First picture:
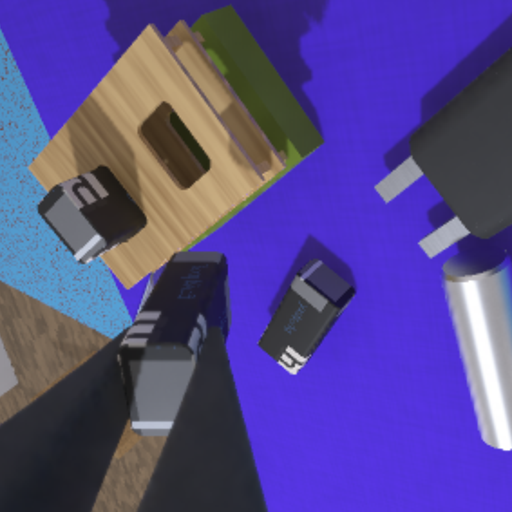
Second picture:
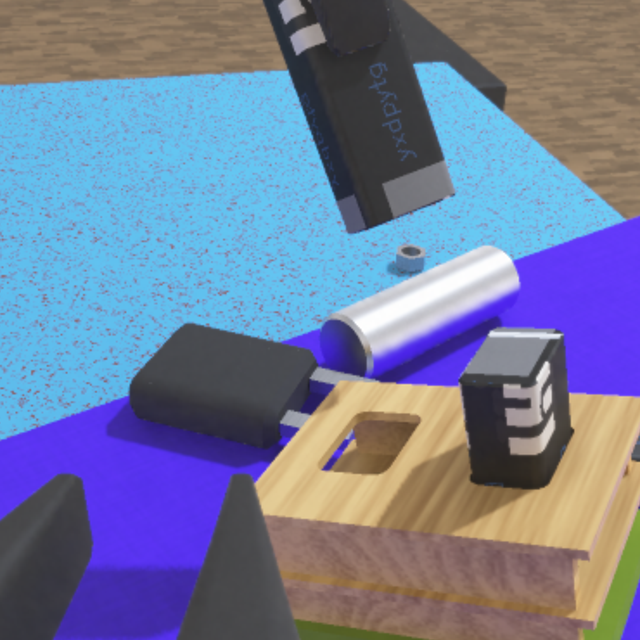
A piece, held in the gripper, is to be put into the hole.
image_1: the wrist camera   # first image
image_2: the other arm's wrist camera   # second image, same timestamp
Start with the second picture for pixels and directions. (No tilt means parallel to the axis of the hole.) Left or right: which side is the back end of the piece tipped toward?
Left
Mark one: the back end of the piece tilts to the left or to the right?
left
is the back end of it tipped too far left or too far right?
left
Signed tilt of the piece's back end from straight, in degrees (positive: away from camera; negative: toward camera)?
+18°
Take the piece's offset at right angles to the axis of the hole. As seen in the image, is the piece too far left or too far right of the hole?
Too far right
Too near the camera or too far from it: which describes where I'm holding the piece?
Too far from it.
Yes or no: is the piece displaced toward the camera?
No
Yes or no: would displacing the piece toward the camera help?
Yes
